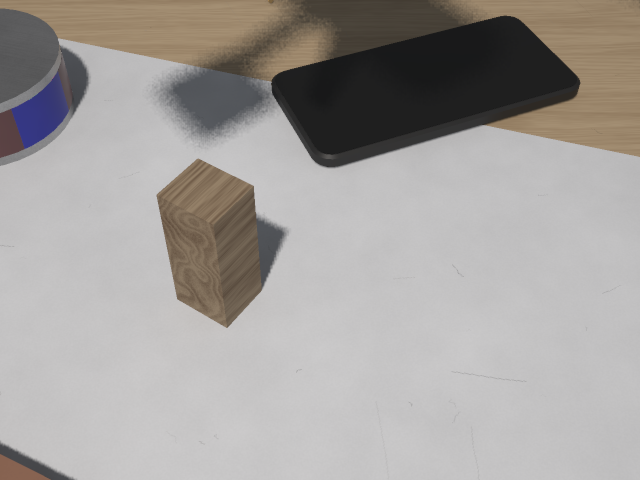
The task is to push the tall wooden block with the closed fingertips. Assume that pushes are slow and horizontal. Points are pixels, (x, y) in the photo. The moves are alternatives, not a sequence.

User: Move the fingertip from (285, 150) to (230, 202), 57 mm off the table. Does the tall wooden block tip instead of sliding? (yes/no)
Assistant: yes

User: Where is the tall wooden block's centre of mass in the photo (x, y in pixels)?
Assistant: (212, 246)

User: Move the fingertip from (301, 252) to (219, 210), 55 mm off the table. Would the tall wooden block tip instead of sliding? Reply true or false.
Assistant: true
